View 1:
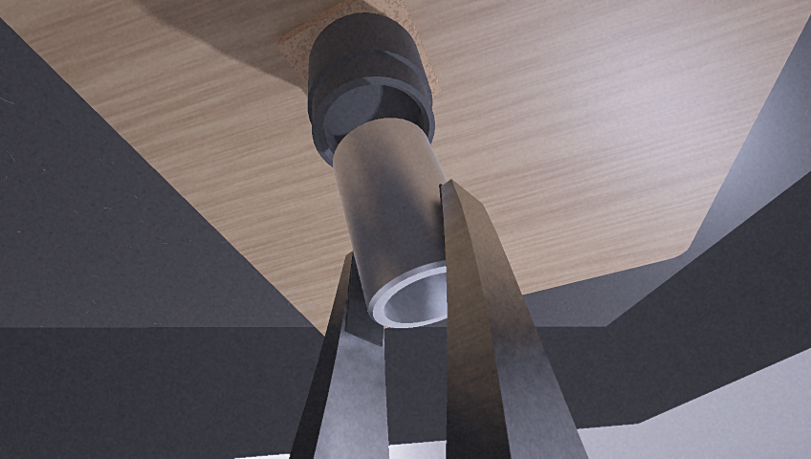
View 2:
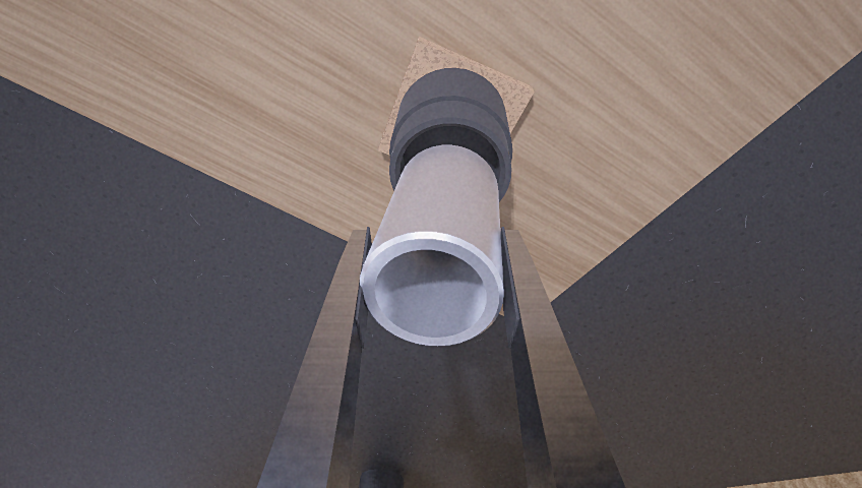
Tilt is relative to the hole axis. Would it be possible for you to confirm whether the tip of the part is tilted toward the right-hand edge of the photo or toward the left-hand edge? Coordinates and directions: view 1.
It is tilted toward the left-hand edge.
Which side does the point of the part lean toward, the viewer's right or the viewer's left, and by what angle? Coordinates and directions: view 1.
The viewer's left, 8°
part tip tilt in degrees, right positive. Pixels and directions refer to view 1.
-8
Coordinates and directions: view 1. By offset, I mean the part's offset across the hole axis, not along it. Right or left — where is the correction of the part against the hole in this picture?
Left
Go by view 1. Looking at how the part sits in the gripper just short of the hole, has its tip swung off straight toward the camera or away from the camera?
Its tip has swung 3° toward the camera.
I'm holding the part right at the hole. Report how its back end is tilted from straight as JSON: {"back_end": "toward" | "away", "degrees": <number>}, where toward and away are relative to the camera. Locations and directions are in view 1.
{"back_end": "away", "degrees": 3}
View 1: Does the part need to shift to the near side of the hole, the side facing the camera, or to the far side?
near
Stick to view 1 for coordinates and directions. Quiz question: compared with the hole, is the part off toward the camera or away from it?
Away from it
